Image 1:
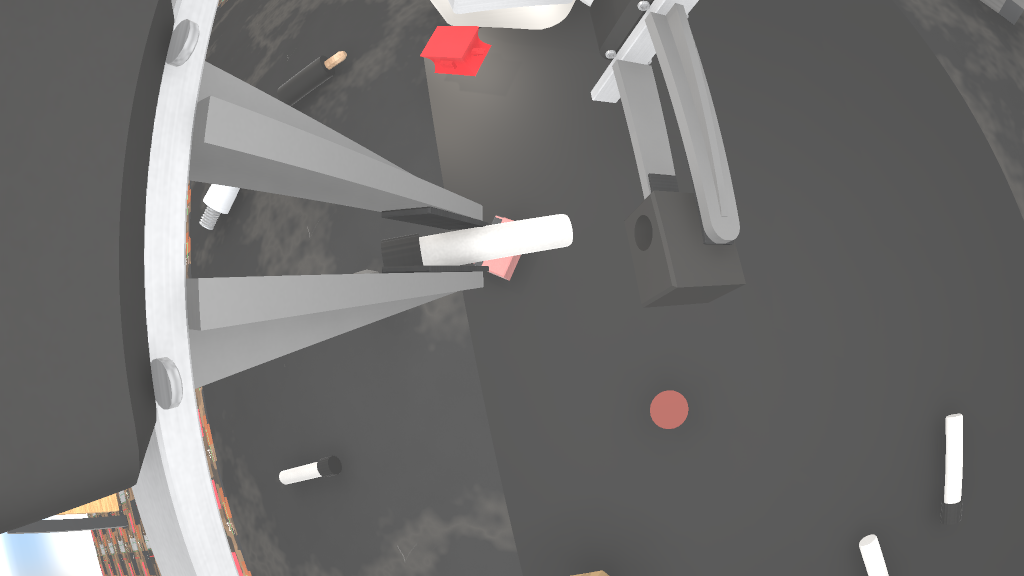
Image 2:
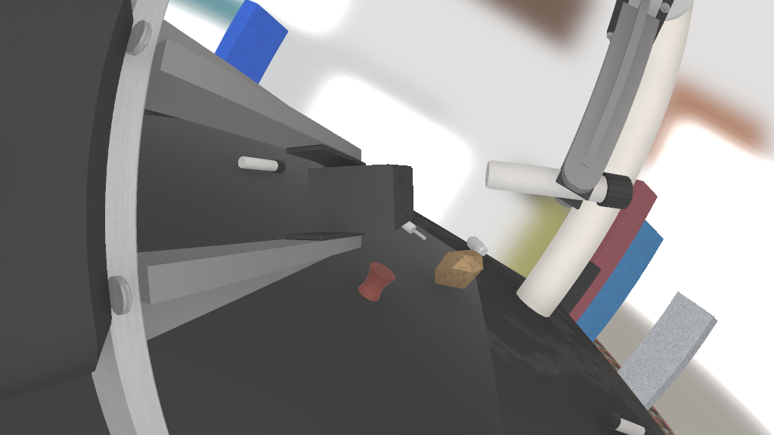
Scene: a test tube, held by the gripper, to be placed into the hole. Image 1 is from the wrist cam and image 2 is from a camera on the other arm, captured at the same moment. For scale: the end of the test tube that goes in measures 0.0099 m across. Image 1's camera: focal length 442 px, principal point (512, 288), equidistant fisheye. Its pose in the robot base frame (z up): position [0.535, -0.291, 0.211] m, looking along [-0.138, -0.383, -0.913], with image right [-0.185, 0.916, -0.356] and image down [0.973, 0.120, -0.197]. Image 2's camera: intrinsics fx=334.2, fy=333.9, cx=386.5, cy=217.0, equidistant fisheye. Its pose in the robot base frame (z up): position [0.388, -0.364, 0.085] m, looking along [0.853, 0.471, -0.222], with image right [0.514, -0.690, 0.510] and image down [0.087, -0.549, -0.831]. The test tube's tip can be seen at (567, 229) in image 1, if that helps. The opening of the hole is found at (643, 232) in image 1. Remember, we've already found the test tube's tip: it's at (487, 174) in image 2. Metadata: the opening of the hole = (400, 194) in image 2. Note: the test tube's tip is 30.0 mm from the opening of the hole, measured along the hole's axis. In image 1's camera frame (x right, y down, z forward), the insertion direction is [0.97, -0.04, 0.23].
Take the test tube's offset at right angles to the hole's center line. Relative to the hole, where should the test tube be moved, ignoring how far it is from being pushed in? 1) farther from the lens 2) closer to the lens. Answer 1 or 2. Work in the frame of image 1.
1
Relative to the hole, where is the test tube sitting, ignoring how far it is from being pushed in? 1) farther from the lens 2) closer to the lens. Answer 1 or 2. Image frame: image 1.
2
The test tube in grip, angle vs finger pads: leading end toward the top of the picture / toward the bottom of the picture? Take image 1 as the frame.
Up
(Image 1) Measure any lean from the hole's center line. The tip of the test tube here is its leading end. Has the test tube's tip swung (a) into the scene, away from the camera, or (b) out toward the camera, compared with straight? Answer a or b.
b
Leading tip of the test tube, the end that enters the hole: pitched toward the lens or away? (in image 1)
Toward the lens
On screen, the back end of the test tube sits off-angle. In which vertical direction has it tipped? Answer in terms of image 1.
Down
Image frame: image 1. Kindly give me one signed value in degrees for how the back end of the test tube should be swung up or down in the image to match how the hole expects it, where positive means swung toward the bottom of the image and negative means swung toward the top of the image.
-8.5°
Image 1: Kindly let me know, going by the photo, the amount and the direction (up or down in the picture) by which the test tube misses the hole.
Up, 0.9 mm
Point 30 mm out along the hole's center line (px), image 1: (560, 232)
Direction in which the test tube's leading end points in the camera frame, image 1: [0.97, -0.18, 0.15]
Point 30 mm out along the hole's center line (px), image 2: (487, 193)
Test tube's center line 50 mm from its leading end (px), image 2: (616, 191)
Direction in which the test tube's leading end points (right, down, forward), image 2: [-0.98, -0.10, 0.16]
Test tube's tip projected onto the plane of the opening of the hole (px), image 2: (401, 176)
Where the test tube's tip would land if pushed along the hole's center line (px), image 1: (653, 230)
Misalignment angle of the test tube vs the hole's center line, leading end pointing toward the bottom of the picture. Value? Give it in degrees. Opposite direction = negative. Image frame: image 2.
-6.7
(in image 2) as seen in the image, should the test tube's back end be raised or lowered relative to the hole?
it should be raised.
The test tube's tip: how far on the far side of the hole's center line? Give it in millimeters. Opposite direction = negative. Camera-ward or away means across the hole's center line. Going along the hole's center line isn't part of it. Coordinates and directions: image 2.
1.9
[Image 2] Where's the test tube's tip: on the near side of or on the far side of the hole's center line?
Far side
